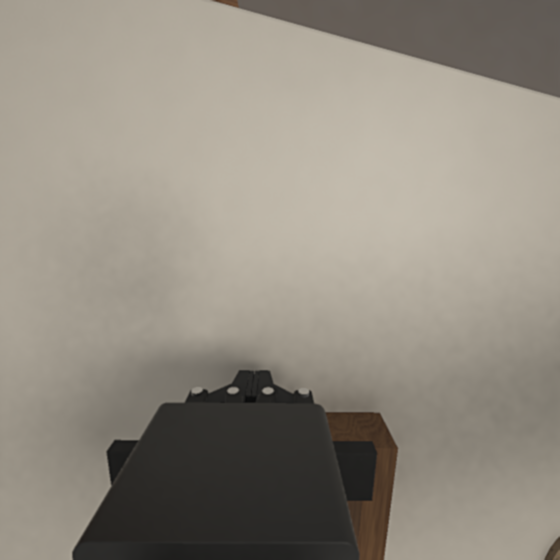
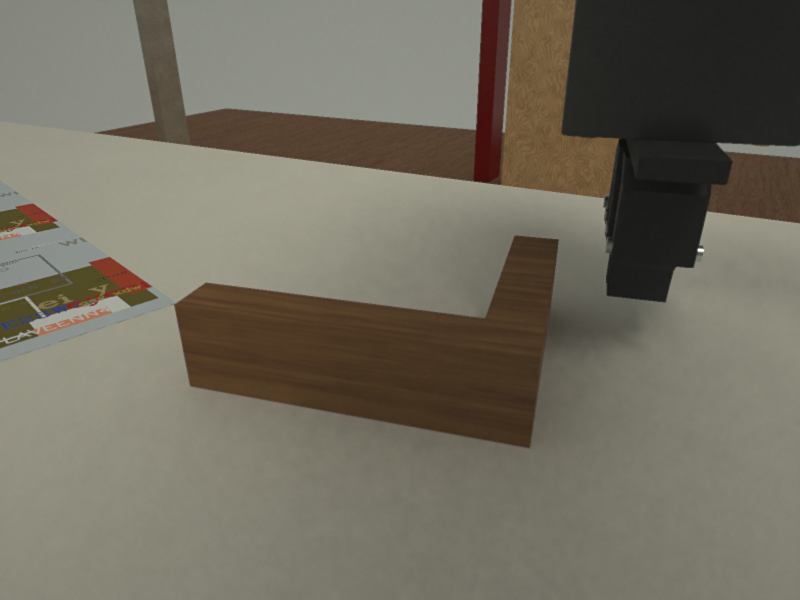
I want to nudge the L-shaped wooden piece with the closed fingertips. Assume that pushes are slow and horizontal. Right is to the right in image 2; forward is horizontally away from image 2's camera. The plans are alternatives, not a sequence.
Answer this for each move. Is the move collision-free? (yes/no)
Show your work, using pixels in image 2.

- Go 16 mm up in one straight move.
Path of the gripper's tip: [634, 289] to [642, 244]
Height above the table: 15 mm to 30 mm
Nothing is in the way.
Answer: yes

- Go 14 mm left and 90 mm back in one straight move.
Path of the gripper's tip: [634, 289] to [732, 492]
Height above the table: 15 mm to 15 mm
Nothing is in the way.
Answer: yes

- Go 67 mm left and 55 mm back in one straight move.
Path of the gripper's tip: [634, 289] to [440, 387]
Height above the table: 15 mm to 15 mm
After 27 mm, a finger hits the L-shaped wooden piece at [554, 267].
Answer: no

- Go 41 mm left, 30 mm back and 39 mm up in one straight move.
Path of the gripper's tip: [634, 289] to [539, 201]
Height above the table: 15 mm to 53 mm
Nothing is in the way.
Answer: yes
